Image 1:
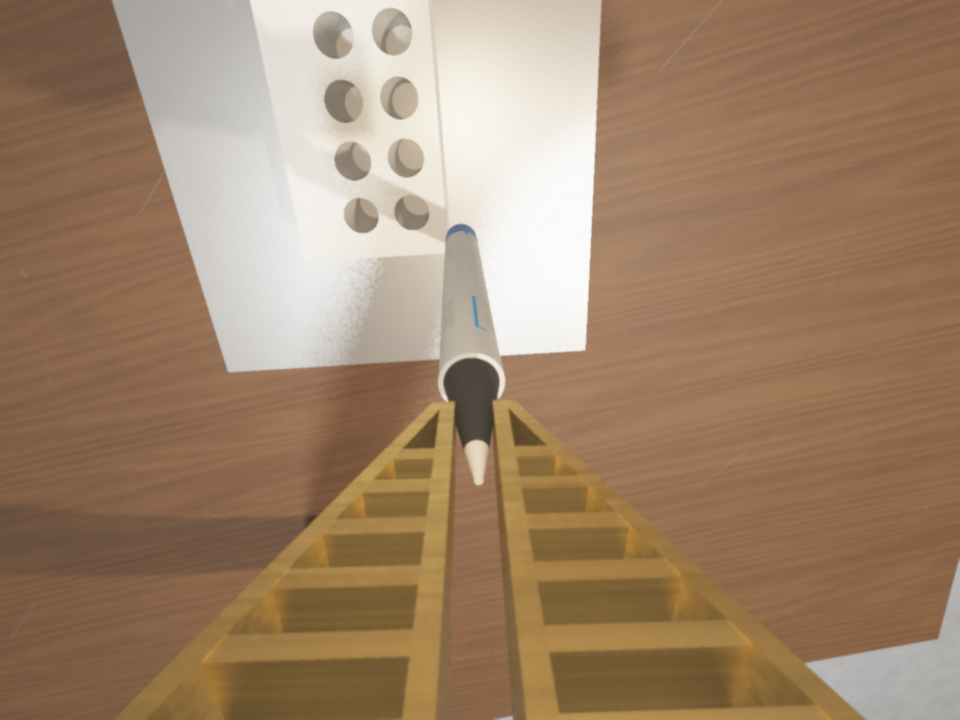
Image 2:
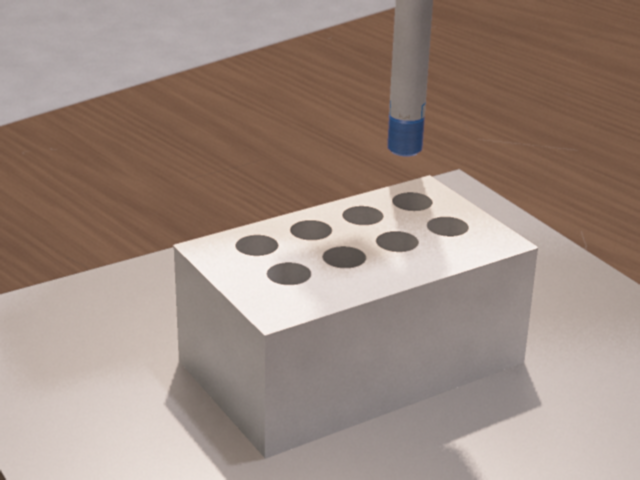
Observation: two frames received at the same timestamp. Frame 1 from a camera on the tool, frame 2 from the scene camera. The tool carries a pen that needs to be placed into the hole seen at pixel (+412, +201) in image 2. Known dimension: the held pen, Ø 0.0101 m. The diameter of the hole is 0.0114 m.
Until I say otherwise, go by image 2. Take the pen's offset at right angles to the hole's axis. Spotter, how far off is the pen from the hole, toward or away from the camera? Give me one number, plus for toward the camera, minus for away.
-17.0 mm
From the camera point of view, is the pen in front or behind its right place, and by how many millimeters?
Behind, 17.0 mm
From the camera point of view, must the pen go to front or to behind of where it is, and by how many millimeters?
To front, 17.0 mm
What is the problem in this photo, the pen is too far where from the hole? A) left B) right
A
